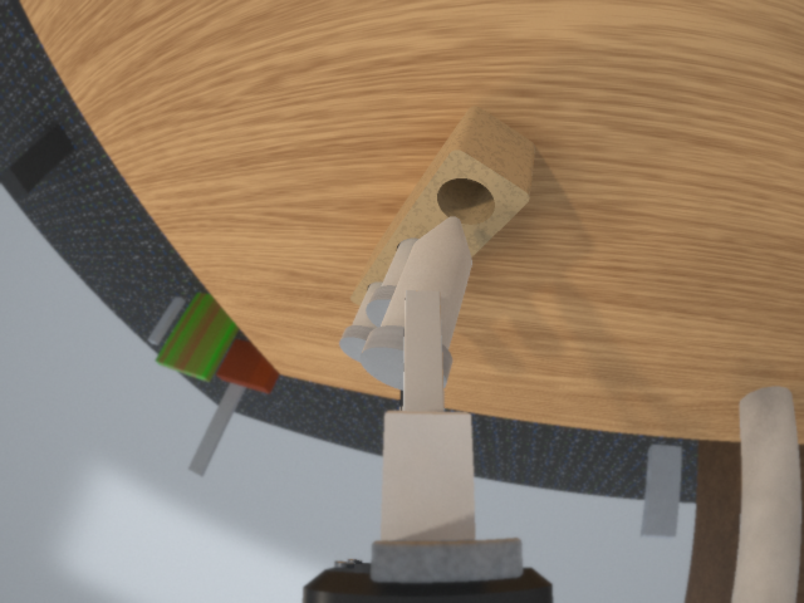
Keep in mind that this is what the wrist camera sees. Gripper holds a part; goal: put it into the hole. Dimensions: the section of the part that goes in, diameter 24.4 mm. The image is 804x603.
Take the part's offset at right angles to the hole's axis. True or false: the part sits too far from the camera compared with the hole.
True
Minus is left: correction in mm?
2.2 mm
